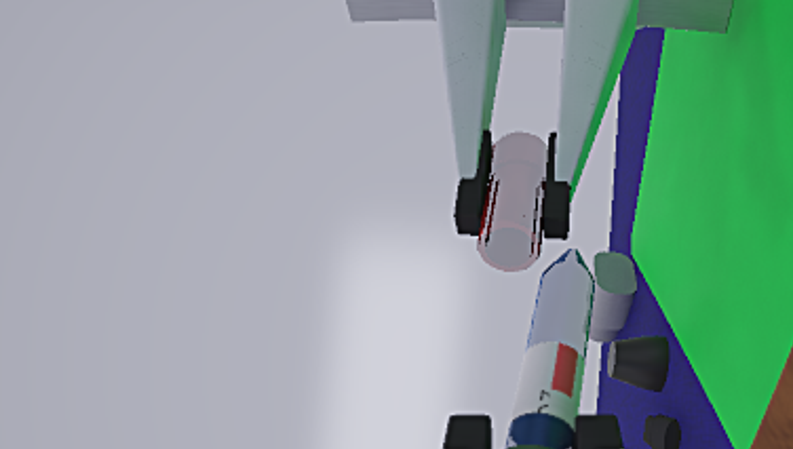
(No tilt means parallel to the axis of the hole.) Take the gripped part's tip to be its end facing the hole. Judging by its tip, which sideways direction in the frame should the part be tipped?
Left
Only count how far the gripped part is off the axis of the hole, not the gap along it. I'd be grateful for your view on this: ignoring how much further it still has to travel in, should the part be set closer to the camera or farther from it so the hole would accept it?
farther
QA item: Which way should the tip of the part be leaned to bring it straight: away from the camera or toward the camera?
The tip should be leaned 2.4° away from the camera.
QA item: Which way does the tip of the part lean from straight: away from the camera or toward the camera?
The tip leans 2.4° toward the camera.
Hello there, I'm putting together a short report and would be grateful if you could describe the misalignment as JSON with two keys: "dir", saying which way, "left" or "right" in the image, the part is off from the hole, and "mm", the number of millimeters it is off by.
{"dir": "right", "mm": 14.6}
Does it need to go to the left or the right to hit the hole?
left
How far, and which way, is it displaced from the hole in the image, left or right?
14.6 mm right
